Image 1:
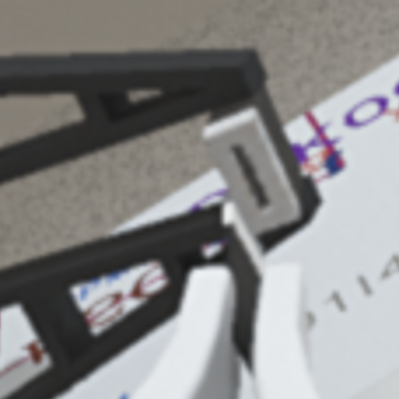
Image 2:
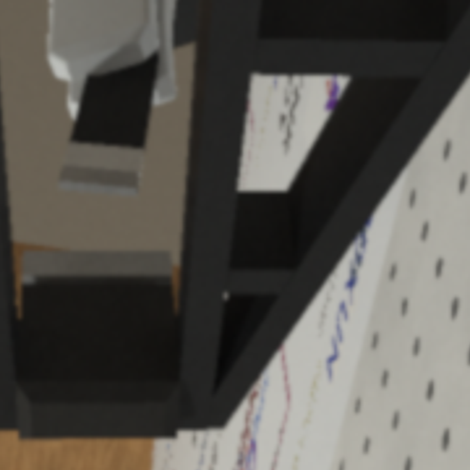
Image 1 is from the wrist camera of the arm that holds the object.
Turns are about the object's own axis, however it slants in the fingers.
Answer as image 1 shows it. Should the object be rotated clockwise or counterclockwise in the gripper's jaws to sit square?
clockwise

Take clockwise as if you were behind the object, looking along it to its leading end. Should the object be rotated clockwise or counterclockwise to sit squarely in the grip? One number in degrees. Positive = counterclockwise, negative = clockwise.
-21.0
